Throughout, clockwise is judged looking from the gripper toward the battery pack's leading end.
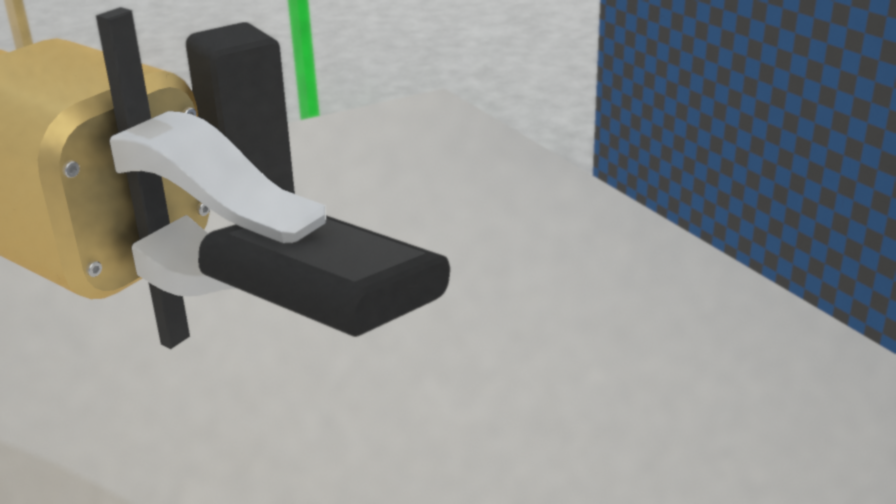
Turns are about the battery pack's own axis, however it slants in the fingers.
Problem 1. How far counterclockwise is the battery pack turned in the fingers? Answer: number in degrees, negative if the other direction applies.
13
